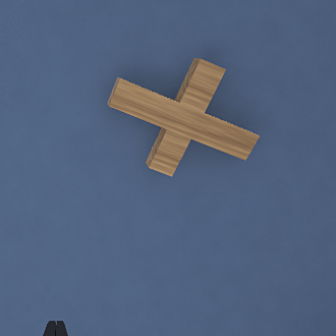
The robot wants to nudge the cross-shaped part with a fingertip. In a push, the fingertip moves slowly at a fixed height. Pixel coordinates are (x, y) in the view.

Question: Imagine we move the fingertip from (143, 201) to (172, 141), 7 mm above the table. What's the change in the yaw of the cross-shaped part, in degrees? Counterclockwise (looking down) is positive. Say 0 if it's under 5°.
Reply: 0
